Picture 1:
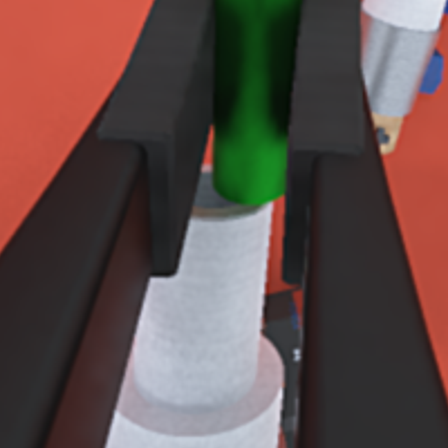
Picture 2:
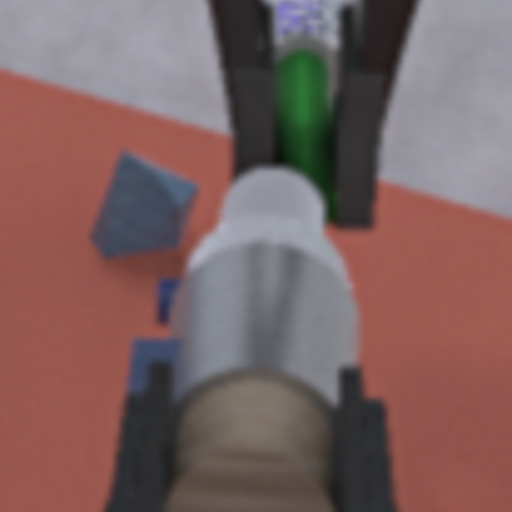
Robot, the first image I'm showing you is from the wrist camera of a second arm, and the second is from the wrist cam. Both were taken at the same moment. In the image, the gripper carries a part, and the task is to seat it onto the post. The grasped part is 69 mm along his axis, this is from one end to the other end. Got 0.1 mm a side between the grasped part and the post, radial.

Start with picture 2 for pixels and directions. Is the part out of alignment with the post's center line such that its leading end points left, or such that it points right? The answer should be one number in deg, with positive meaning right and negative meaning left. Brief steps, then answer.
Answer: Leading end at [272, 214]
50 mm back along its center line: [257, 415]
If it were straight, that would be at [269, 494]
The difference has a component of 11.2 px left
At about 9.04 px/mm, that's 11.2 / 9.04 = 1.2 mm
Its back end leans asin(1.2 / 50) = 1° that way, so its leading end points right
Final answer: 1

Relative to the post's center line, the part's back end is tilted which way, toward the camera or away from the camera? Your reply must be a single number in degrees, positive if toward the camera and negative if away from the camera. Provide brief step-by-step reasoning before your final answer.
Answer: If it were straight, the part would be seen about 38° from end-on
It's seen about 26° from end-on
Its back end leans 38 - 26 = 12° toward the camera, so its leading end points away from the camera
Final answer: 12
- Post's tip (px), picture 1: [251, 179]
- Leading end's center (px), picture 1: [211, 189]
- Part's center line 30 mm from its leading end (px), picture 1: [190, 430]
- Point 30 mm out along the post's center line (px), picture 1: [243, 379]
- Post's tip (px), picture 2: [305, 208]
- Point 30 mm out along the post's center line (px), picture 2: [308, 357]
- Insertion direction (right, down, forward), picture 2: [0.02, -0.45, 0.89]
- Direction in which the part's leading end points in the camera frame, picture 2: [0.05, -0.24, 0.97]
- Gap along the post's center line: 1.7 mm
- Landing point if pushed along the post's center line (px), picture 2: [272, 206]
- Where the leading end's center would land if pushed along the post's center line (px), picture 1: [211, 176]

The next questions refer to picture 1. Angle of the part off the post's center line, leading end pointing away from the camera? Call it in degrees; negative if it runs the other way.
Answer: 12

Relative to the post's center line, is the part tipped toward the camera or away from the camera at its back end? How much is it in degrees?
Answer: Toward, 12 degrees
